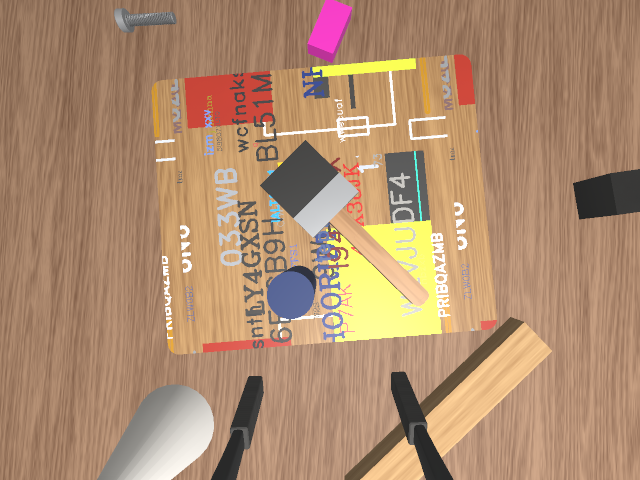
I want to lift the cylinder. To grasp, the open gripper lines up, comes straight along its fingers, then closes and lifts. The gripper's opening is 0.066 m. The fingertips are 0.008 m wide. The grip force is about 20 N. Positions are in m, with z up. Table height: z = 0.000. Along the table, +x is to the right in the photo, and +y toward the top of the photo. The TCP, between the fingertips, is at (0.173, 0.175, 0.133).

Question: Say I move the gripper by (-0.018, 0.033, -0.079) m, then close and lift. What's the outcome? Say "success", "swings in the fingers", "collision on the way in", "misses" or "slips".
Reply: success

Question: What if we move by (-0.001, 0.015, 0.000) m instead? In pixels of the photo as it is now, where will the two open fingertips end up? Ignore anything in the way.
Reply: (262, 355) and (389, 352)

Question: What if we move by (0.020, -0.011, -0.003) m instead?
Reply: (301, 403) and (426, 400)

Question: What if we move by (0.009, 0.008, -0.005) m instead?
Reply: (282, 364) and (406, 361)

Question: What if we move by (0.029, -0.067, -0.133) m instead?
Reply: (321, 391) and (389, 389)

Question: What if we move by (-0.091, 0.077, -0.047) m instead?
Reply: (145, 239) and (241, 236)

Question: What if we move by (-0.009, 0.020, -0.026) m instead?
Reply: (257, 331) and (365, 328)

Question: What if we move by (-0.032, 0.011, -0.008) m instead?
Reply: (207, 356) and (327, 353)
